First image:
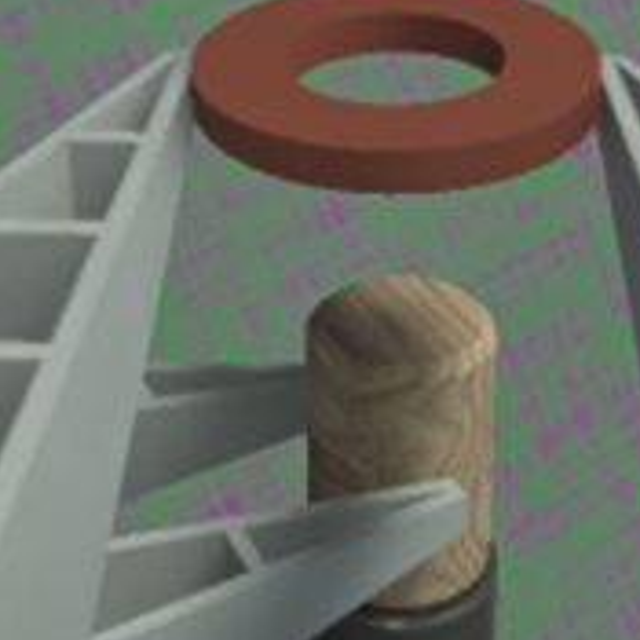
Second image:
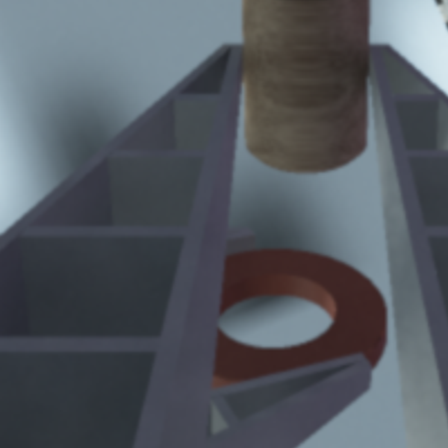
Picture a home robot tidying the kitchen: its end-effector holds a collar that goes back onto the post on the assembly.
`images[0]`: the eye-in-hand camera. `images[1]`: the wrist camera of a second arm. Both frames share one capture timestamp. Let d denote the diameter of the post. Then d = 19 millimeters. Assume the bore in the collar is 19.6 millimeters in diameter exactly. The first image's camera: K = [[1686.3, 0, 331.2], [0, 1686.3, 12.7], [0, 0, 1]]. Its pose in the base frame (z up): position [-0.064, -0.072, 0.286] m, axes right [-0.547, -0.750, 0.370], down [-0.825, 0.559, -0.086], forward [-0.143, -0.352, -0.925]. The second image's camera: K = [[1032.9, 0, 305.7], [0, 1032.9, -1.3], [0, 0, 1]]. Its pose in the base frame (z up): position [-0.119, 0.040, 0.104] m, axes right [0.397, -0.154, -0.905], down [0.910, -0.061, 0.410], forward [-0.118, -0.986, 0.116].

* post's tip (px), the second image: (306, 147)
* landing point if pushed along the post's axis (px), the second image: (272, 158)
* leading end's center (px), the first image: (395, 97)
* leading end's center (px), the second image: (274, 308)
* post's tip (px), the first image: (401, 318)
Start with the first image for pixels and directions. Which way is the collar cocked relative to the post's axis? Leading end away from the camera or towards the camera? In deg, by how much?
away, 1°
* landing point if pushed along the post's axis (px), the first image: (392, 353)
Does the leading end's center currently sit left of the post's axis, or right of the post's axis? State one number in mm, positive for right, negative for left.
-0.8
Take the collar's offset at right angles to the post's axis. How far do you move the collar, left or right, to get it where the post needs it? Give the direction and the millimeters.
0.8 mm right
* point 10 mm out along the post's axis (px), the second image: (306, 204)
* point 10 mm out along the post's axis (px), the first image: (402, 229)
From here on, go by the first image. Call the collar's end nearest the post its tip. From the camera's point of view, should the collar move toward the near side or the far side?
Toward the far side.
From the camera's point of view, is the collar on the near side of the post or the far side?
The near side.
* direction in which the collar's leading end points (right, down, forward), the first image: [0.02, 0.92, 0.39]
